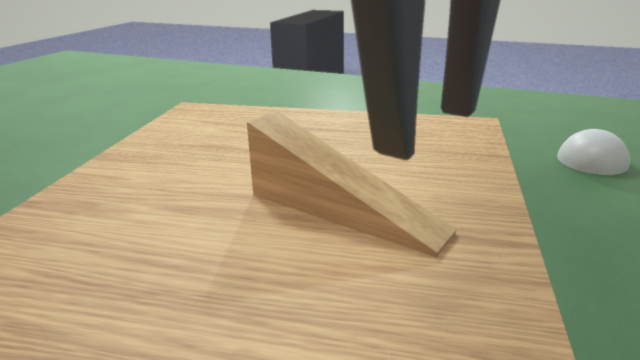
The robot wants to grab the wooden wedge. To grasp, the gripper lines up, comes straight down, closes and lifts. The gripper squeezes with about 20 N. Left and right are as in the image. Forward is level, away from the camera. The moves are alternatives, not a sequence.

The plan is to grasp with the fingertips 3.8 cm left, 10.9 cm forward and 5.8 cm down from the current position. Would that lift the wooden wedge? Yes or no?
Yes

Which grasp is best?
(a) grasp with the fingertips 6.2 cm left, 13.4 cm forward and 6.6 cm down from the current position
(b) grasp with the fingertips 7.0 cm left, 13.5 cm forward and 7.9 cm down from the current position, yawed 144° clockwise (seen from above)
(a)

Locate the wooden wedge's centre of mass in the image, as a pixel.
(320, 180)
